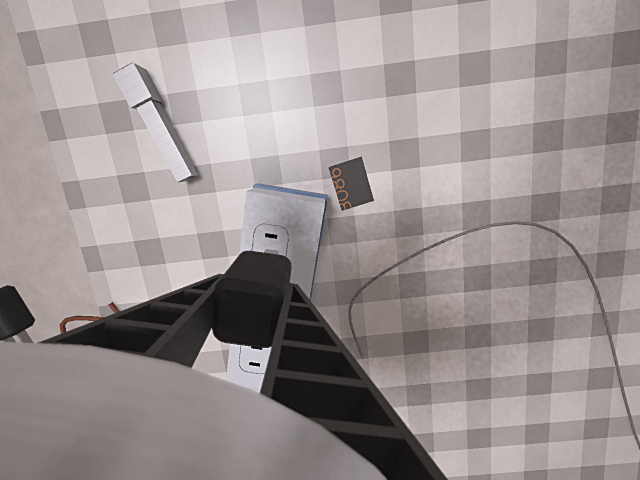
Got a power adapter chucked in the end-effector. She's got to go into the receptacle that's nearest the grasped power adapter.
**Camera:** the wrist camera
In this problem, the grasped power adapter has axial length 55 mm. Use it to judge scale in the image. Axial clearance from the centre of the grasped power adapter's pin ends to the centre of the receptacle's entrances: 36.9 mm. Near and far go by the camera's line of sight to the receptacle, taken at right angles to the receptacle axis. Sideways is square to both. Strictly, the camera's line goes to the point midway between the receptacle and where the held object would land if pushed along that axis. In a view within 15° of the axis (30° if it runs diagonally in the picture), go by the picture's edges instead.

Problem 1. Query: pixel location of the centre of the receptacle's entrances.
[269, 246]
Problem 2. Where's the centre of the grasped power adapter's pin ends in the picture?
[270, 262]
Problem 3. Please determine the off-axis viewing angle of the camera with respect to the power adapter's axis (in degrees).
22.2
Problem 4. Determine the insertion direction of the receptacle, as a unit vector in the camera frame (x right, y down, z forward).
[0.02, -0.23, 0.97]
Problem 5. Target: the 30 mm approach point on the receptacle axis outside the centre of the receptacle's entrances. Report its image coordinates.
[260, 260]
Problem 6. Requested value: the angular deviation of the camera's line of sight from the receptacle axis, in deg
17.4
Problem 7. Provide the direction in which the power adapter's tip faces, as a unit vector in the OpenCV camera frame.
[0.02, -0.28, 0.96]
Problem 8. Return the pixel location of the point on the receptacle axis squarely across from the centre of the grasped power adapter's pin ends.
[257, 264]
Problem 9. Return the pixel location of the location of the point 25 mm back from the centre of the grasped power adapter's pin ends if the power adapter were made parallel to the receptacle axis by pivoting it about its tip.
[261, 280]
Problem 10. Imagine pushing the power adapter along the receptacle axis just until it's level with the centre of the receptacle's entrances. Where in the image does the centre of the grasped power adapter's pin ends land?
[280, 244]
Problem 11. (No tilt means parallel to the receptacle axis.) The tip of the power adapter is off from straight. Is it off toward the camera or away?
toward
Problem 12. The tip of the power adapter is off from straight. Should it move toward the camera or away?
away
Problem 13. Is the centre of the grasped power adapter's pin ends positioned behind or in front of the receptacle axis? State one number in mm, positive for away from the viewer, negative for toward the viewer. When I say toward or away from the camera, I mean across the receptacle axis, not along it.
-4.3
